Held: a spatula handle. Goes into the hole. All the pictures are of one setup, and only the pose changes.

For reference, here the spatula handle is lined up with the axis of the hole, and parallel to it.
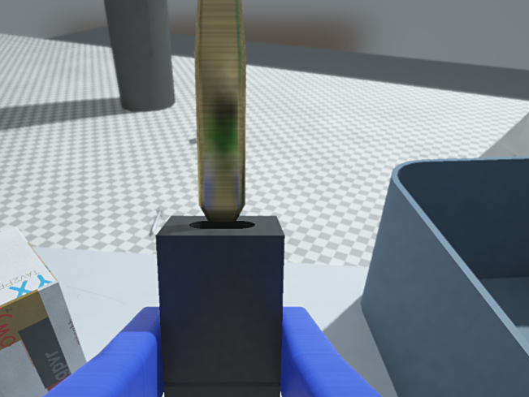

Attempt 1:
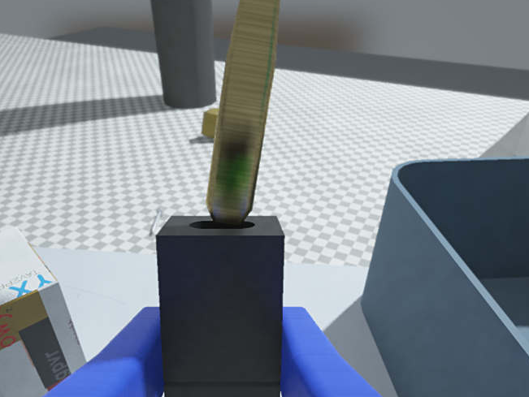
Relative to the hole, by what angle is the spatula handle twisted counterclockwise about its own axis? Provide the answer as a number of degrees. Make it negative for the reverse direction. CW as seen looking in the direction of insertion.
0
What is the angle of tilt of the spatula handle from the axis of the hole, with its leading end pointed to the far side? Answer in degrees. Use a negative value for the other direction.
-7
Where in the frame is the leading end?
(226, 222)
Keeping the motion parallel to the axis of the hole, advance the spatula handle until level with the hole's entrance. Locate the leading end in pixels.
(226, 225)

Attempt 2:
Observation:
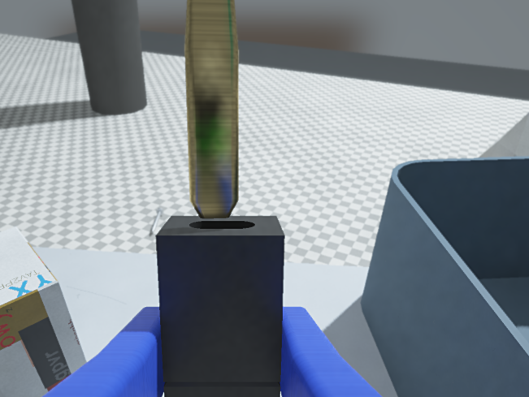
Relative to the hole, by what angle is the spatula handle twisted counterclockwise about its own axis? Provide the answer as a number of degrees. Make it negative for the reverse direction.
6
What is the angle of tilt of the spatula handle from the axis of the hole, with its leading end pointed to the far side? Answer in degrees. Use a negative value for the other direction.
0
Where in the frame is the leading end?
(214, 217)
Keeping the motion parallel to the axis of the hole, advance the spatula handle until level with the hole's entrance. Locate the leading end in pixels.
(214, 227)

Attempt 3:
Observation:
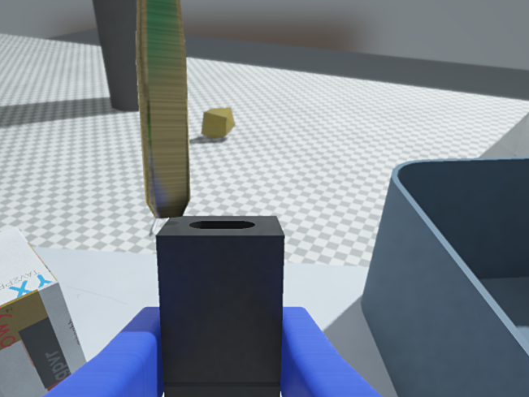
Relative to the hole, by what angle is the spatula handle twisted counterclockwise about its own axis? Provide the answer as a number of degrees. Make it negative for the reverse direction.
28
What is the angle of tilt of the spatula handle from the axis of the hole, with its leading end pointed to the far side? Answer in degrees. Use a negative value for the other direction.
0
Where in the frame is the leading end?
(169, 216)
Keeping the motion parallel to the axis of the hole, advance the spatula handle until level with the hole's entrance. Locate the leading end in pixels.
(169, 223)

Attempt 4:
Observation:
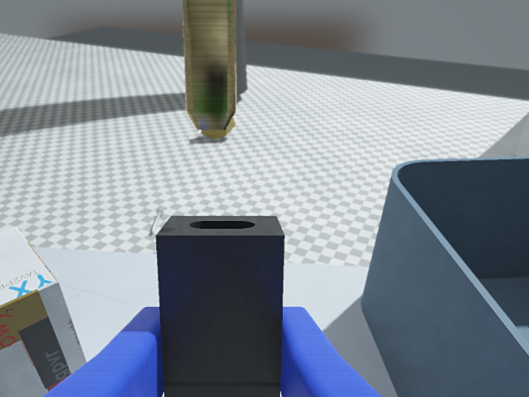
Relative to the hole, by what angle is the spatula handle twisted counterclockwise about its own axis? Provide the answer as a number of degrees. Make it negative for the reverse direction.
0
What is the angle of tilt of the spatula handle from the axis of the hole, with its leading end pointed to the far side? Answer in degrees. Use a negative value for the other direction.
0
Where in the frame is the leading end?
(211, 129)
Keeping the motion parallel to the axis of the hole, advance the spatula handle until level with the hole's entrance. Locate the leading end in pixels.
(213, 224)

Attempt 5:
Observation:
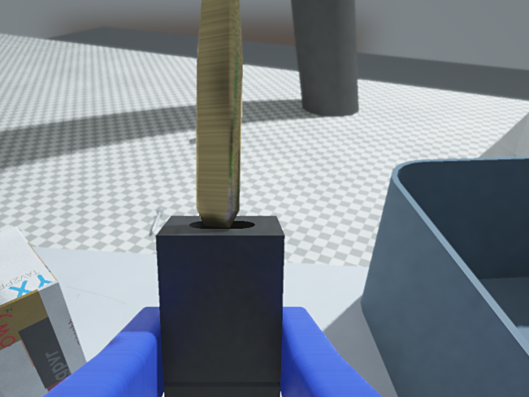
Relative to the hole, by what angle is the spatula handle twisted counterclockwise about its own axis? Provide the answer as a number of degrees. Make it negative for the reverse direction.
-30
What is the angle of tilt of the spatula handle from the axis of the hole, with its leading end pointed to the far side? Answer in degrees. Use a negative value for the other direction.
-6
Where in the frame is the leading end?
(217, 226)
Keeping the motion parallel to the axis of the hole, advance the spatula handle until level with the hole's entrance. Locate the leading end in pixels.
(217, 227)

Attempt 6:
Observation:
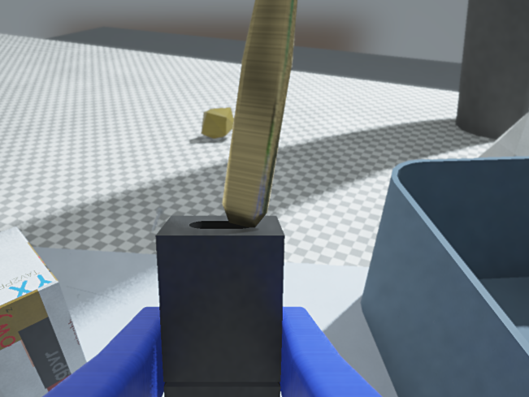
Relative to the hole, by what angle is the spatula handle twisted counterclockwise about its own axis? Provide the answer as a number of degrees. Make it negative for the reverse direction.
-25
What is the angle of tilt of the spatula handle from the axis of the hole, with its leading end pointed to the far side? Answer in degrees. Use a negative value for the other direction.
-1
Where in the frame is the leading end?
(241, 224)
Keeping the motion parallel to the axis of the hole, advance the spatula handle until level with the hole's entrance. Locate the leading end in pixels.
(241, 226)

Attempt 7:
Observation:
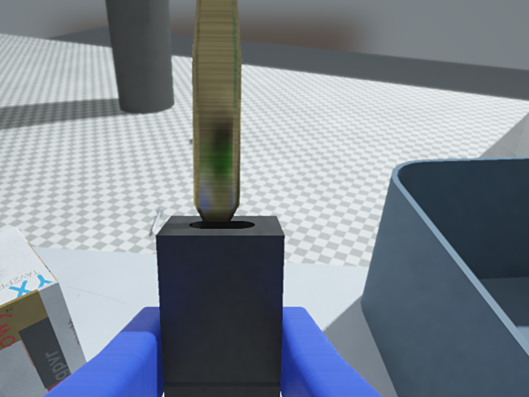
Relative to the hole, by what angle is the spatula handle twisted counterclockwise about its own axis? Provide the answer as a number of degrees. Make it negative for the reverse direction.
0
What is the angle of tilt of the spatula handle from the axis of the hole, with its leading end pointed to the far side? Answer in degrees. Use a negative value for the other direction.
-4
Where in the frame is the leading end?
(216, 220)
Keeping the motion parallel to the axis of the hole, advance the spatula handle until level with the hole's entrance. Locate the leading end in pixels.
(216, 223)
